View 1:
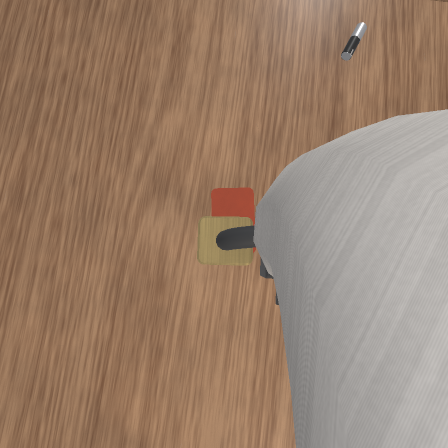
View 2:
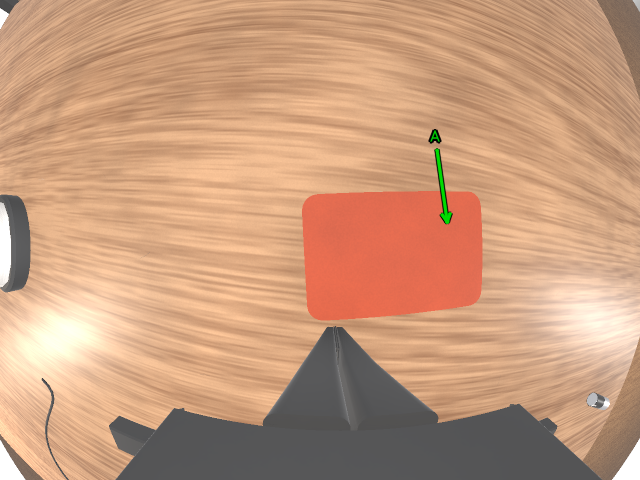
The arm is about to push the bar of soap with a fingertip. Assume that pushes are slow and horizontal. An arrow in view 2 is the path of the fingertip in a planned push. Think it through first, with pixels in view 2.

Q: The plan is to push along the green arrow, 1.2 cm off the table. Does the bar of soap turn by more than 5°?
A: Center of mass: [394, 252]
Path: [437, 150] to [447, 222]
Looking along the push, its line passes 2.7 cm left of the center of mass.
Pushing on the left turns it clockwise.
Answer: Yes.
